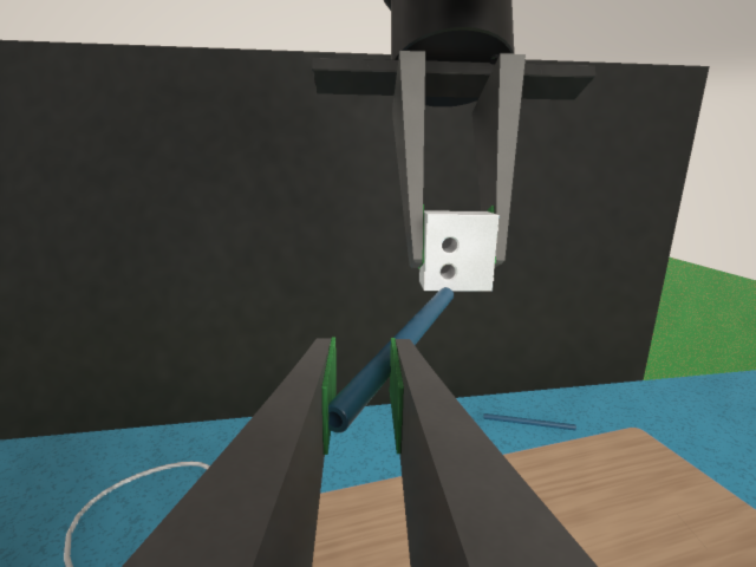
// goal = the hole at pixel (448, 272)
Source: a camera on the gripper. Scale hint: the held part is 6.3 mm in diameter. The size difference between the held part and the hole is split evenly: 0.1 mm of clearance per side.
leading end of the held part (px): [446, 294]
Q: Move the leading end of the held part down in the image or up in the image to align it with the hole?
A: up
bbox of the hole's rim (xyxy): [440, 264, 455, 279]
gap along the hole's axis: 3.6 mm
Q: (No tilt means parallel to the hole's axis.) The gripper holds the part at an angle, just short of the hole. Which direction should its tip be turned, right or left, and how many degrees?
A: Left, 24 degrees
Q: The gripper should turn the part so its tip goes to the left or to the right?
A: So the tip goes to the left.
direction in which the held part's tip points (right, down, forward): [0.39, -0.24, 0.89]
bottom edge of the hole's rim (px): [447, 279]
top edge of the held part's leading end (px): [446, 287]
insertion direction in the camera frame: [-0.03, -0.26, 0.96]
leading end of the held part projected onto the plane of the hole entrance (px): [444, 292]
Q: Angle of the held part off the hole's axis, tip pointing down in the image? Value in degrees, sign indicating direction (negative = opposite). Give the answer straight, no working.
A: 0
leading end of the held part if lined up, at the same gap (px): [449, 274]
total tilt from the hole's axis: 24°
